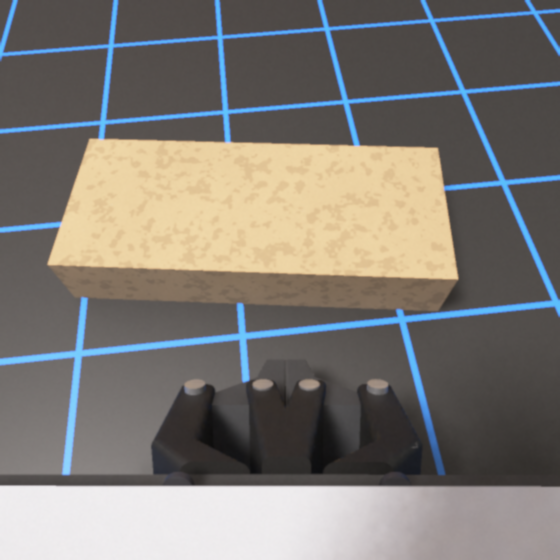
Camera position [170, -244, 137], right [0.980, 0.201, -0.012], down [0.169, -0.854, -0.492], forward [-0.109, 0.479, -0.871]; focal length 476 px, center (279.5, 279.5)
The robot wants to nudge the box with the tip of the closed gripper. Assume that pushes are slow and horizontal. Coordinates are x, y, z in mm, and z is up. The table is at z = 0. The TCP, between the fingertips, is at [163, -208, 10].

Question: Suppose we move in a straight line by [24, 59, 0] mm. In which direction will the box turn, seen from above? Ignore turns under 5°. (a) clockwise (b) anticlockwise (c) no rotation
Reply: b
